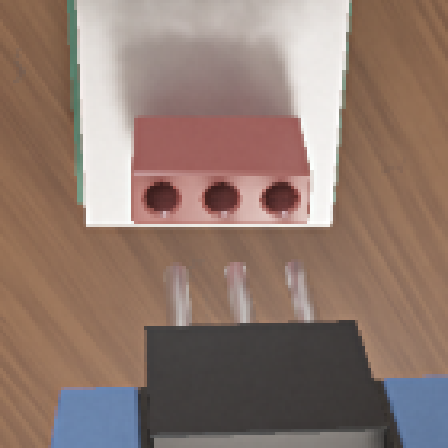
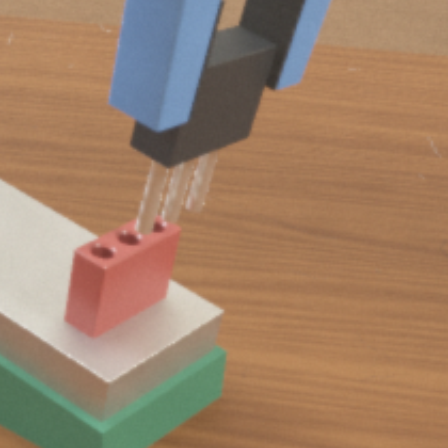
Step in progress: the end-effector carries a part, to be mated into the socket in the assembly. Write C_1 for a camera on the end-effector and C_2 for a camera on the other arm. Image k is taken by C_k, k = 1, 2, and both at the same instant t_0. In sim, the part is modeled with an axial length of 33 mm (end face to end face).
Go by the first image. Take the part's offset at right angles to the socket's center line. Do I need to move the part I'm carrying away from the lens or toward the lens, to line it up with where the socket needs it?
I need to move it toward the lens.

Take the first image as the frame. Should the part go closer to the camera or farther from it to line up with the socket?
Closer

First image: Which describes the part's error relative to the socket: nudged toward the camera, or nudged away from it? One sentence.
It's nudged away from the camera.

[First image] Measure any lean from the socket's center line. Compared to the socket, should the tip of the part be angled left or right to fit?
Right.

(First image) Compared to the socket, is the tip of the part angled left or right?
Left.

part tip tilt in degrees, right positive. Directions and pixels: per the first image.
-3

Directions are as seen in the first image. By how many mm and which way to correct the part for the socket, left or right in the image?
1.2 mm left

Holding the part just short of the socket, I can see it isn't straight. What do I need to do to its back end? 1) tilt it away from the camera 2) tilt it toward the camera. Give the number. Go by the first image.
2

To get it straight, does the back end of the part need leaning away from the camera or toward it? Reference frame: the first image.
Toward the camera

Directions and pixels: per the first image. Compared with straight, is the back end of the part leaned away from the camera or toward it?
Away from the camera
